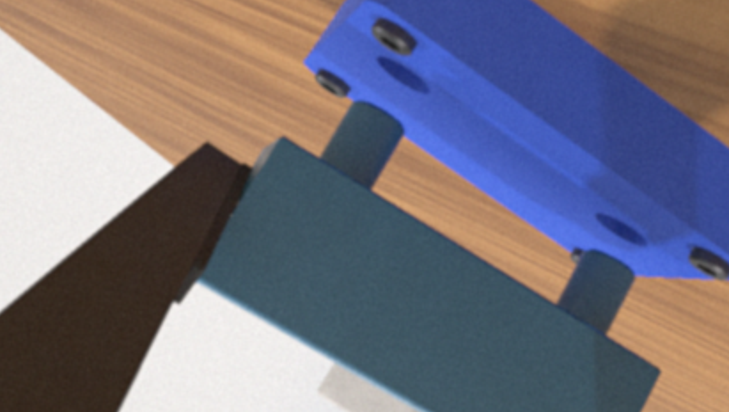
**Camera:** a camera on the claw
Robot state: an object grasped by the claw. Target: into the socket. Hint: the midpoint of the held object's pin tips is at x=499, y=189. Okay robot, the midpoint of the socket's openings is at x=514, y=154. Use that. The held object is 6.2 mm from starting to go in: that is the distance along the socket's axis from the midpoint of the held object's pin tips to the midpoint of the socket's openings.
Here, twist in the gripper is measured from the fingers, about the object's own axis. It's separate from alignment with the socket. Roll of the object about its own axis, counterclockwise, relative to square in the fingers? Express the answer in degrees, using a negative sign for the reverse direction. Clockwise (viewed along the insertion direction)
0.0
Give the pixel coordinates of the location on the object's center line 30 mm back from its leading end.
x=388, y=388
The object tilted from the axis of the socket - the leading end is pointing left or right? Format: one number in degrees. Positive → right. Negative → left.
-2.6
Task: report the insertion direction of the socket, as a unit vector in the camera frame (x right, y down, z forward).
[0.52, -0.82, 0.22]
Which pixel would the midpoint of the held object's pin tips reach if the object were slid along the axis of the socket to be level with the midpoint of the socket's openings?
x=522, y=152
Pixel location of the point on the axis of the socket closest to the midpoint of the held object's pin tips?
x=491, y=191
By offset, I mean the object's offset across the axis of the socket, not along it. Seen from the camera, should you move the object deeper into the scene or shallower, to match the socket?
Deeper
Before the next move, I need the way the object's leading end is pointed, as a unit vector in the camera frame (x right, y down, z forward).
[0.48, -0.85, 0.22]
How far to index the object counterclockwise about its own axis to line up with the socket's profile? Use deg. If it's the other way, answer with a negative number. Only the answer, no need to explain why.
0.0
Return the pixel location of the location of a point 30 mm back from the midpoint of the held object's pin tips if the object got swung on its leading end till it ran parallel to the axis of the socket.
x=379, y=382
